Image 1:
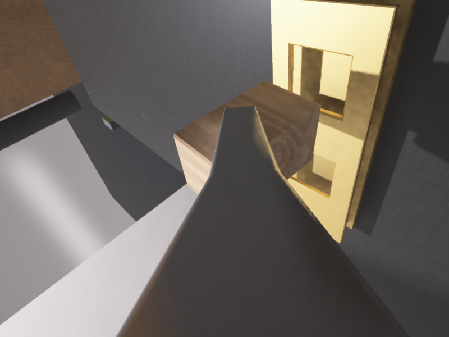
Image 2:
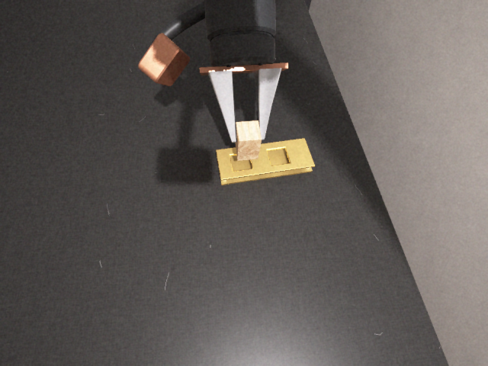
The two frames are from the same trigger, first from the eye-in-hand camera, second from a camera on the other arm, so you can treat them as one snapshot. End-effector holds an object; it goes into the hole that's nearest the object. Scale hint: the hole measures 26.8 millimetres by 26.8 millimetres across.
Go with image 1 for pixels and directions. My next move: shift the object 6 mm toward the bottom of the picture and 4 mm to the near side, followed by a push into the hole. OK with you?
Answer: No. That move goes the wrong way. Swing the object's rear end 3° toward the bottom of the picture and 3° to the near side, pivoting on its tip. Turn it 4° counterclockwise, as seen from its rear end. Shift the object 6 mm toward the top of the picture and 4 mm to the near side. Then push it straight in.
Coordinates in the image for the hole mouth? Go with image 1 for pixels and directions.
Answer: (315, 82)
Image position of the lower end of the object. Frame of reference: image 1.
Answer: (290, 119)
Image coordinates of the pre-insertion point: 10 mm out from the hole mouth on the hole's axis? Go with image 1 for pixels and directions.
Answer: (302, 92)
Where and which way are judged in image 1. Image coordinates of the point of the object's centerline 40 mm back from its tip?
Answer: (215, 171)
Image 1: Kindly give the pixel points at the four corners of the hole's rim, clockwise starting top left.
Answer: (289, 45), (350, 57), (341, 119), (289, 101)
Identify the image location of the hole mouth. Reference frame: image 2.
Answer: (241, 161)
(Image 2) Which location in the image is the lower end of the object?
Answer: (246, 151)
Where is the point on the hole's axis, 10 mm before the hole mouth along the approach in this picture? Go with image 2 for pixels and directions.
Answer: (241, 157)
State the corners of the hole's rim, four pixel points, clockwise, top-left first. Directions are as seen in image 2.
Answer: (229, 154), (248, 152), (252, 168), (233, 171)
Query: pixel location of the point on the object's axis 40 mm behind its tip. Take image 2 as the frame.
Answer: (248, 133)
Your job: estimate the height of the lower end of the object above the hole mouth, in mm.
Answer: 20 mm
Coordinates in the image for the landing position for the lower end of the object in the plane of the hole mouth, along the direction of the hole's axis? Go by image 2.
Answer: (245, 159)
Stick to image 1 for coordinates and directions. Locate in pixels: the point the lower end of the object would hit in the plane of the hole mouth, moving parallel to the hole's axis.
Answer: (317, 97)
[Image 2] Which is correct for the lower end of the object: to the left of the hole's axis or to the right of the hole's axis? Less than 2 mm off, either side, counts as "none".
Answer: right
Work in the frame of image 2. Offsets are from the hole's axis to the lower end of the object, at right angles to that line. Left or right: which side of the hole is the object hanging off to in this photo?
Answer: right
